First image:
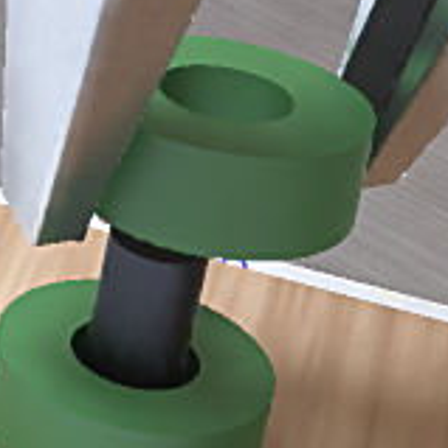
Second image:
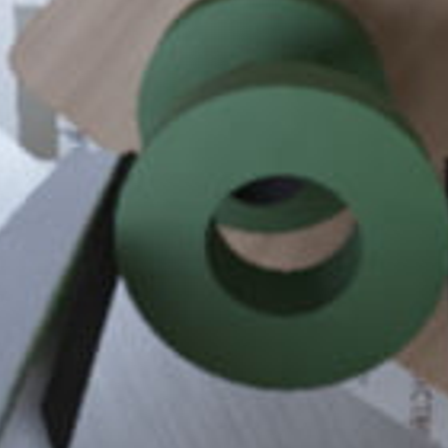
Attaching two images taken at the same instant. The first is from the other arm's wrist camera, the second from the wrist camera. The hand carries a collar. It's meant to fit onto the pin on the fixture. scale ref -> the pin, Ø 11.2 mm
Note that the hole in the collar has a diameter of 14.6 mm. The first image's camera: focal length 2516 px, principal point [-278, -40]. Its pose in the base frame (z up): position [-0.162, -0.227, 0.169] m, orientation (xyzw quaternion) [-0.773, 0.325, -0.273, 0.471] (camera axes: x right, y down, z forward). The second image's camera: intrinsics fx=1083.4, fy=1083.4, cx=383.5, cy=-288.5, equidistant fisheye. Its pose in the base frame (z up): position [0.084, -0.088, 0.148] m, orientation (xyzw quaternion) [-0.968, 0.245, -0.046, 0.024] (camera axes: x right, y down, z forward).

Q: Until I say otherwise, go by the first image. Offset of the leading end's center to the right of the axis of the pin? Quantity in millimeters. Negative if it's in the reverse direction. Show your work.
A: Leading end at [206, 193], pin at [160, 237]
Gap along the axis ≈ 6.9 mm
Pushed straight on, it lands at [194, 247]
Its miss has a component of 35.4 px to the right
Scale that way ≈ 9.35 px/mm
Offset = 35.4 / 9.35 = 3.8 mm
Answer: 3.8
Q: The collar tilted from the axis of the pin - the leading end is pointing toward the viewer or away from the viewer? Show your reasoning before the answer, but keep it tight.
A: If it were straight, the collar would be seen about 63° from end-on
It's seen about 65° from end-on
Its back end leans 65 - 63 = 2° away from the viewer, so its leading end points toward the viewer
Answer: Toward
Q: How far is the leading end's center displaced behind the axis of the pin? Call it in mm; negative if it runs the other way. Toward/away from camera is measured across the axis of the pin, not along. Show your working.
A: The first image: leading end at [206, 193], pin at [160, 237]
The second image: leading end at [285, 206], pin at [260, 160]
Let g be the gap along the axis, d the offset away from the first image's camera, and s the offset to the right in the first image
s ≈ 3.8 mm
In the first image it looks 5.7 mm out along the axis: 0.88 g + 0.48 d = 5.7
In the second image it looks 4.6 mm out along the axis: 0.34 g - 0.81 d + 0.47 s = 4.6
Solving: g = 6.8 mm, d = -0.6 mm
Answer: -0.6
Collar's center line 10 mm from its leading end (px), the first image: [222, 109]
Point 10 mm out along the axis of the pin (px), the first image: [177, 158]
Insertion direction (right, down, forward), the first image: [-0.12, 0.91, 0.41]
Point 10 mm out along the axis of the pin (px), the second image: [257, 193]
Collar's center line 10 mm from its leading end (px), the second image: [284, 239]
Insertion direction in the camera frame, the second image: [-0.08, 0.07, 0.99]
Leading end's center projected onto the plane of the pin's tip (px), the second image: [285, 182]
